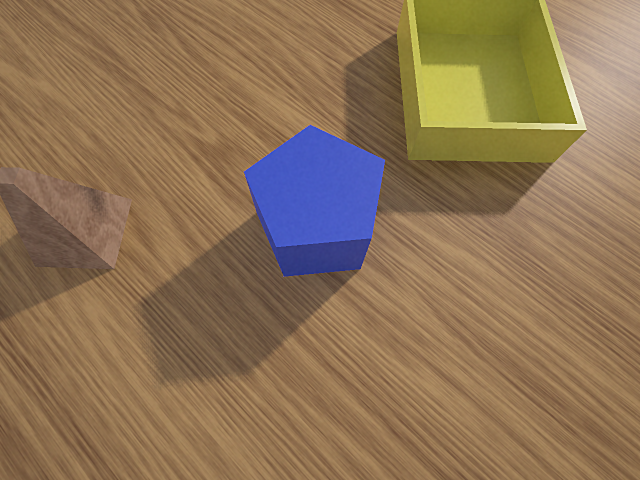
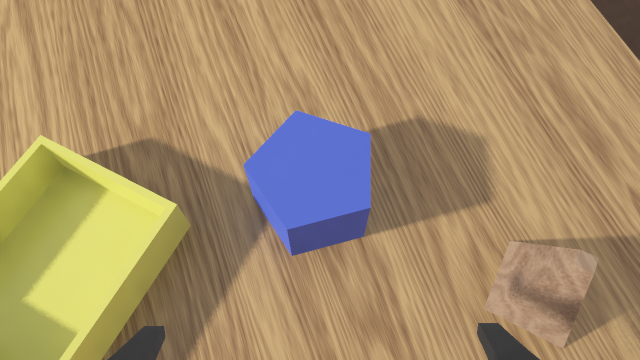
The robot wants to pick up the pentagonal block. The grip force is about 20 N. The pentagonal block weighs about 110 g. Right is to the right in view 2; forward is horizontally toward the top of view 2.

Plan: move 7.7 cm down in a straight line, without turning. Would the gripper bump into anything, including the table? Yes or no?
No
